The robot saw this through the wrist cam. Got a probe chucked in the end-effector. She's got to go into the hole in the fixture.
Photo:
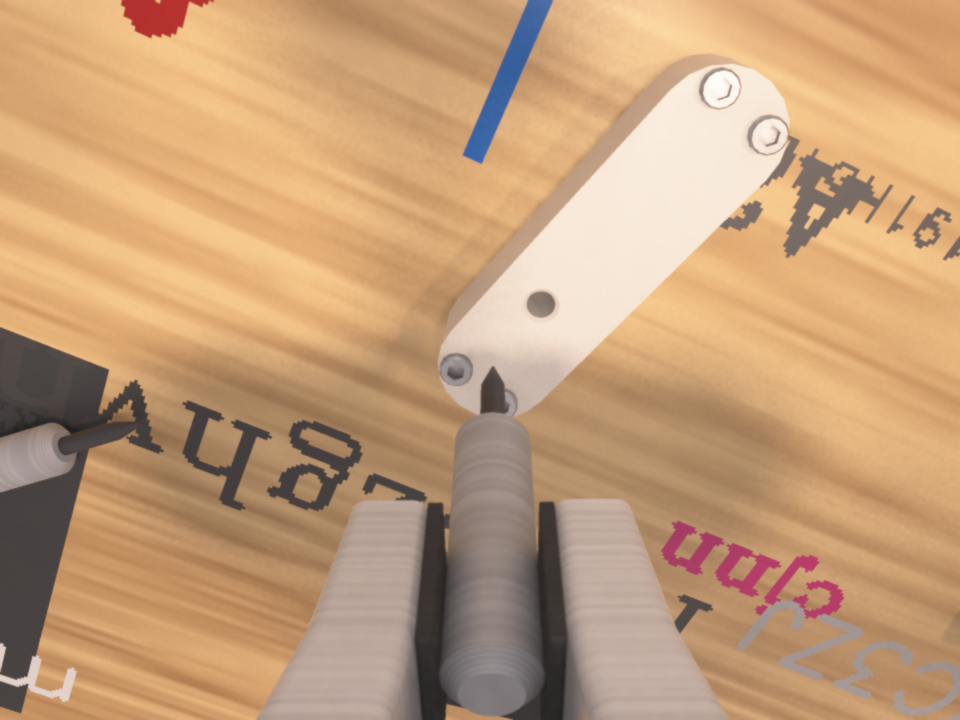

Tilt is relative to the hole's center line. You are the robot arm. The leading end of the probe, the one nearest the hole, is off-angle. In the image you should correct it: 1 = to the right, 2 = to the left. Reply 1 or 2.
1
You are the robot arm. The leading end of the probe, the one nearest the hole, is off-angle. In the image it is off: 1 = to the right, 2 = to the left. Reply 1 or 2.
2
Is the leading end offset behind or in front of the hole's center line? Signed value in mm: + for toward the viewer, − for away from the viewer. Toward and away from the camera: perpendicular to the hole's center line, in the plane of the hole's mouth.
-8.7
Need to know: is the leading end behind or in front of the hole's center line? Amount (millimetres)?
Behind, 8.7 mm
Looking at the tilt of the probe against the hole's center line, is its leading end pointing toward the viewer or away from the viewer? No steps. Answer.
Toward
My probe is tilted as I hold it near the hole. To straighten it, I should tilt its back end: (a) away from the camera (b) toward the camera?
b
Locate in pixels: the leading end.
[493, 367]
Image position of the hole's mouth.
[540, 306]
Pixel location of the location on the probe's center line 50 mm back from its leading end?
[492, 602]
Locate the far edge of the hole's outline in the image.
[540, 319]
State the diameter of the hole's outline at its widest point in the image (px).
29 px
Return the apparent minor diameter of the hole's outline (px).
27 px
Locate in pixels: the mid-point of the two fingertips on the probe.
[492, 568]
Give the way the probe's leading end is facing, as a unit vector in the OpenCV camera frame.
[0.01, -0.52, 0.85]
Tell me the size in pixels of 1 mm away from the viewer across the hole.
5.5
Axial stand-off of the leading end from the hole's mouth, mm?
6.7 mm
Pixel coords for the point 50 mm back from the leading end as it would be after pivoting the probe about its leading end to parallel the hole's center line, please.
[472, 569]
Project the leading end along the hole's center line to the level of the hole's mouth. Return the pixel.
[494, 350]
